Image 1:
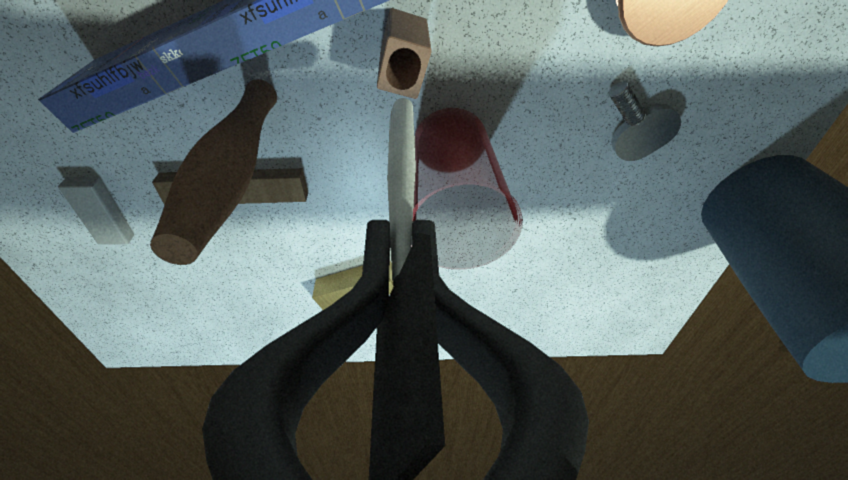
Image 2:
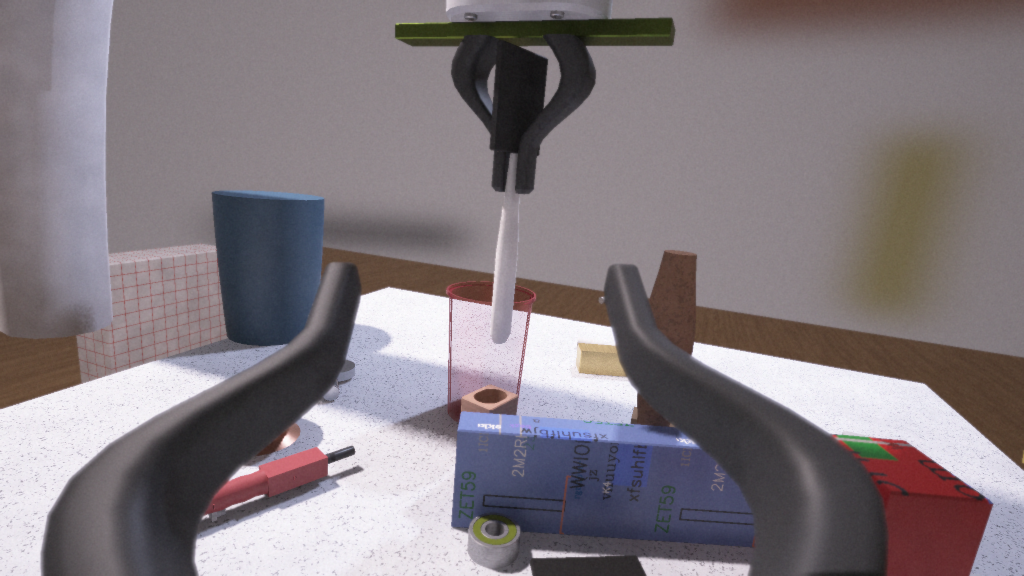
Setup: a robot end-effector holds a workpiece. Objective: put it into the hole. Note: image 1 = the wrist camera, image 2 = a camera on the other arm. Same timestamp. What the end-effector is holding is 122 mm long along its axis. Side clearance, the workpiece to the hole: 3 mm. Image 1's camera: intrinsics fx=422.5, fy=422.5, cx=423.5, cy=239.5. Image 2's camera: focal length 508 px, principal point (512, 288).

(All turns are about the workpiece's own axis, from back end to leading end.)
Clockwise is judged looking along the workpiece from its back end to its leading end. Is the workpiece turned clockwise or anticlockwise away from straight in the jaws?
clockwise
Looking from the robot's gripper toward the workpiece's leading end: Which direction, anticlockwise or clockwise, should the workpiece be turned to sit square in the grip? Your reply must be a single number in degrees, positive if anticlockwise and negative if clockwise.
17
